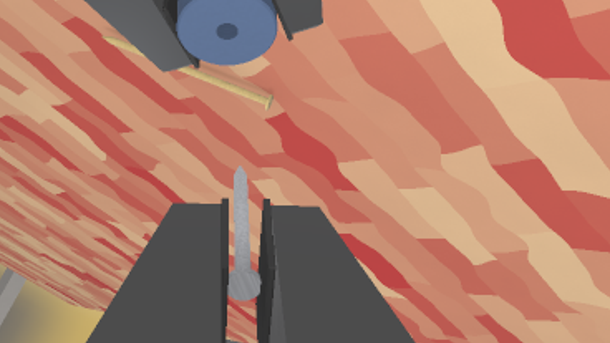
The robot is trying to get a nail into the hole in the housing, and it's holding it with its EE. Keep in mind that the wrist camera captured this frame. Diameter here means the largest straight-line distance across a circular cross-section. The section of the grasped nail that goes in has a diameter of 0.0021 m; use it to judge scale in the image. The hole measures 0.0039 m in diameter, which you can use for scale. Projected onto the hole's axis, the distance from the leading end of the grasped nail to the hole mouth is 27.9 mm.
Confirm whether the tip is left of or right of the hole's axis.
right

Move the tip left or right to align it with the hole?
left

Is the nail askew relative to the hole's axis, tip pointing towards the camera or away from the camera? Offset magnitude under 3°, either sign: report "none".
away

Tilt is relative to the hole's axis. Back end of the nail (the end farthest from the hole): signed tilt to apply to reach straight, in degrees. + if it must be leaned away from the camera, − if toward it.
24°
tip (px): (239, 166)
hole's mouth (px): (227, 31)
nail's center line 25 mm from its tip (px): (242, 263)
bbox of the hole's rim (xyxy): [216, 23, 238, 39]
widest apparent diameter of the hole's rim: 22 px
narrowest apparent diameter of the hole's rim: 16 px
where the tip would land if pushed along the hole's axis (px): (238, 36)
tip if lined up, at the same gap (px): (227, 161)
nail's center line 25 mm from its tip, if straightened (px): (241, 309)
